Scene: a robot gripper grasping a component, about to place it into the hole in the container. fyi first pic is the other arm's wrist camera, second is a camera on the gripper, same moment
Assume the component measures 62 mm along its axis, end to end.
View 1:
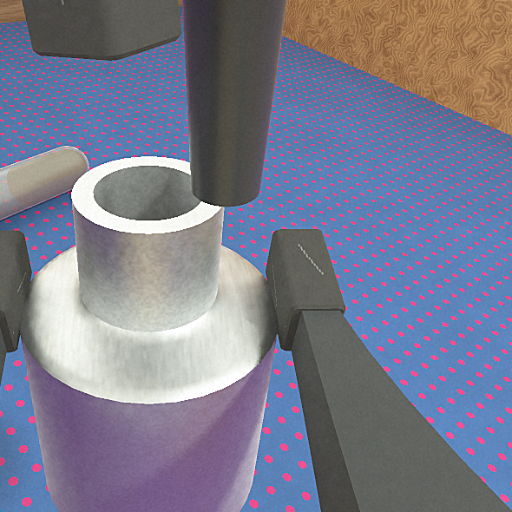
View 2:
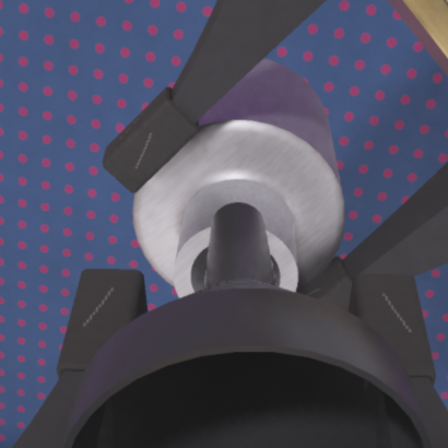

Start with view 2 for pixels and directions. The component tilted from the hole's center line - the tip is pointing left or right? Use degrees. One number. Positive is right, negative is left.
-2.8
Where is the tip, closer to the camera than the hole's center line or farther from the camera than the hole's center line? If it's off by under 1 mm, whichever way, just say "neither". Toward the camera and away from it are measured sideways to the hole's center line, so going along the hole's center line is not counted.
closer
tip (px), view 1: (225, 188)
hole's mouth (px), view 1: (148, 191)
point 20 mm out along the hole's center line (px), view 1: (147, 70)
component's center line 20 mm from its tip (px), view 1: (232, 46)
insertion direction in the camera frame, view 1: [0.00, 0.81, 0.58]
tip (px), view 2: (237, 226)
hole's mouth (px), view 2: (235, 278)
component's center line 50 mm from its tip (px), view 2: (245, 418)
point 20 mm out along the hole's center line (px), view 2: (231, 338)
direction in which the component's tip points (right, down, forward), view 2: [-0.04, -0.55, 0.83]
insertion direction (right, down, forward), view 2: [0.01, -0.55, 0.84]
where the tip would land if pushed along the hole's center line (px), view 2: (239, 208)
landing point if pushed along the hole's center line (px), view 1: (222, 228)
